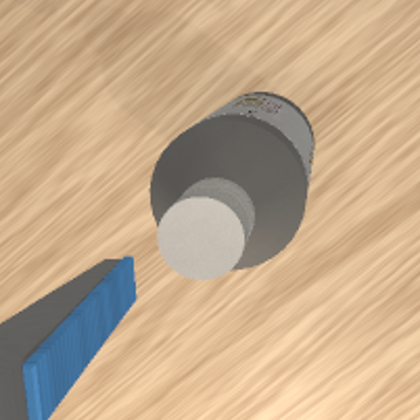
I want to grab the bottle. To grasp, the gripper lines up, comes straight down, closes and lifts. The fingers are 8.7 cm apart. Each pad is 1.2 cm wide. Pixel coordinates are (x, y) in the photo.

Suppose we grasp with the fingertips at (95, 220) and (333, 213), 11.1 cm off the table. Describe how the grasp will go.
It's held firmly, and lifts cleanly.
